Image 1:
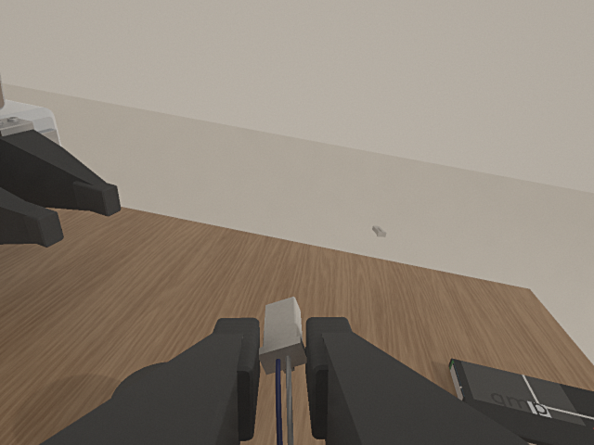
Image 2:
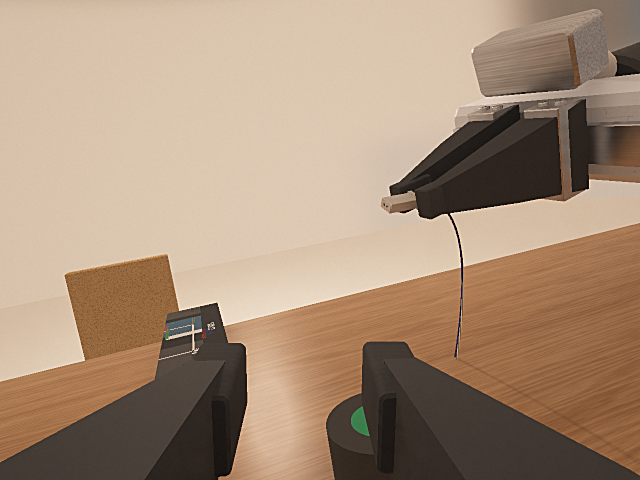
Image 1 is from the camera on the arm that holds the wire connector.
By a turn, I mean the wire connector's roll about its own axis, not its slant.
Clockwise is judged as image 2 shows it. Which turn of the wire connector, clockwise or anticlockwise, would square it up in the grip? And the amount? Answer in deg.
19.3 deg anticlockwise
